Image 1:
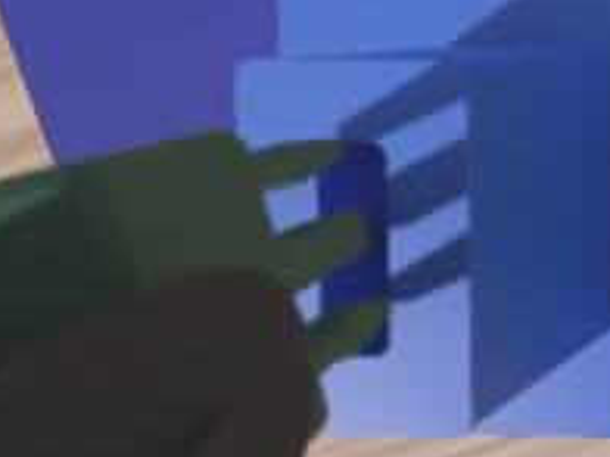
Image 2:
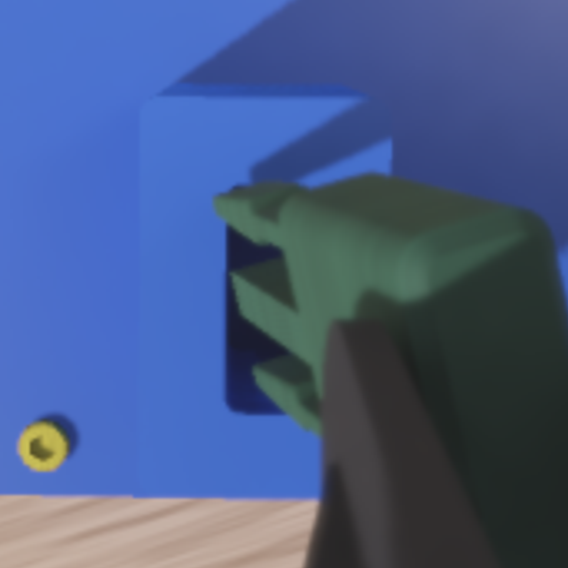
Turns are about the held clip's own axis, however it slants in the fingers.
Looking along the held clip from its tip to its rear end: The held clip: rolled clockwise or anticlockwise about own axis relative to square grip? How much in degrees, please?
14° clockwise

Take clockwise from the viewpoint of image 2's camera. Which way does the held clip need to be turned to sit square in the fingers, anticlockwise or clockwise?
clockwise

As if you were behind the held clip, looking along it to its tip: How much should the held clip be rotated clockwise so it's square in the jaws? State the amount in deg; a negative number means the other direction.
14
